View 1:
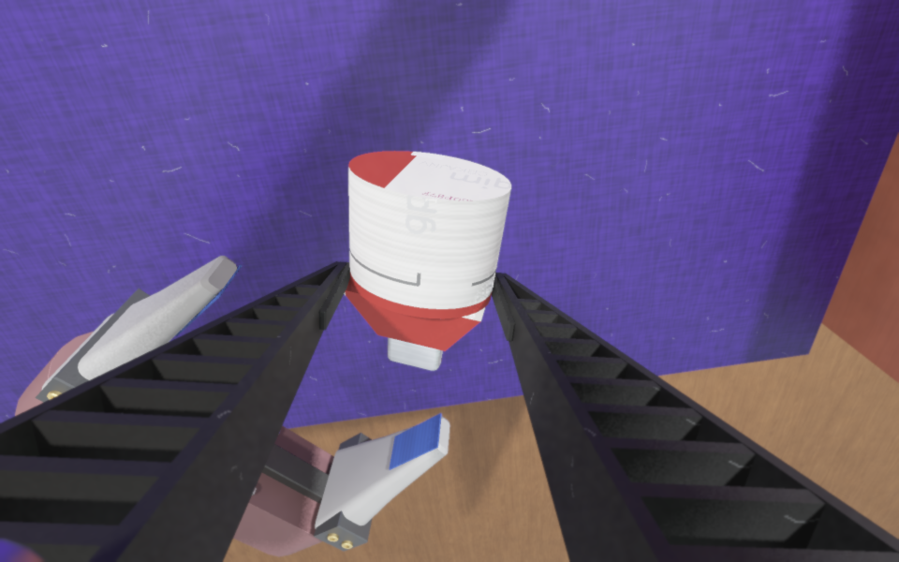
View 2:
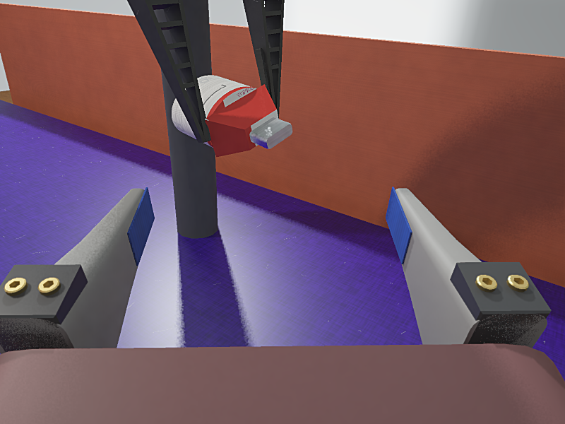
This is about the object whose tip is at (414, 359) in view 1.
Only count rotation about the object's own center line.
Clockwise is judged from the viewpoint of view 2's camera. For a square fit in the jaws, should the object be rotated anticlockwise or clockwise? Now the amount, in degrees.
14° clockwise
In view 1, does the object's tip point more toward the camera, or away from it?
away
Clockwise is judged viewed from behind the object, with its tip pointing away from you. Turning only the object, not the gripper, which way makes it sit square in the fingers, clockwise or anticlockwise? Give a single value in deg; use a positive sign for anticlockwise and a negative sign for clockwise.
14
